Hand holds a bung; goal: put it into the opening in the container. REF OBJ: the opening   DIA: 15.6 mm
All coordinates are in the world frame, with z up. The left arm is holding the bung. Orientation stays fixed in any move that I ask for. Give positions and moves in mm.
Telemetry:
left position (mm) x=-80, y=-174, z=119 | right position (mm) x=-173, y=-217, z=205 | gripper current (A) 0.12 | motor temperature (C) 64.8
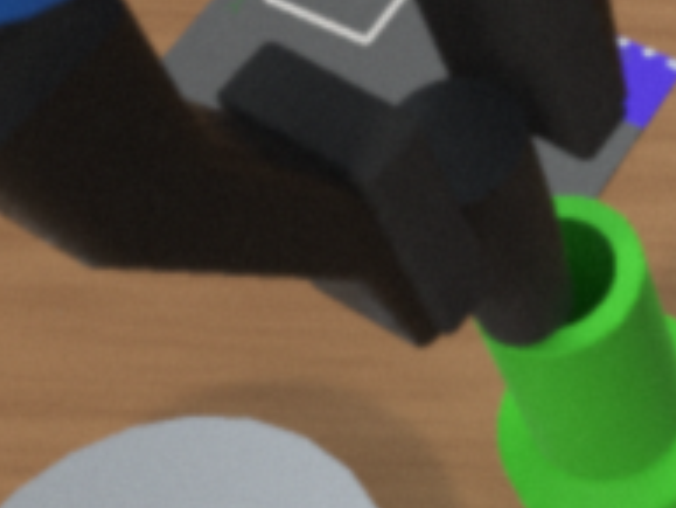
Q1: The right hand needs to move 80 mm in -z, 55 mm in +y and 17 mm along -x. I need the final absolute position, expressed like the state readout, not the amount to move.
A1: x=-190, y=-162, z=125
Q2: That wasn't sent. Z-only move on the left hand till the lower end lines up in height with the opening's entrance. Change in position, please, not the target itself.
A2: x=0, y=0, z=-1
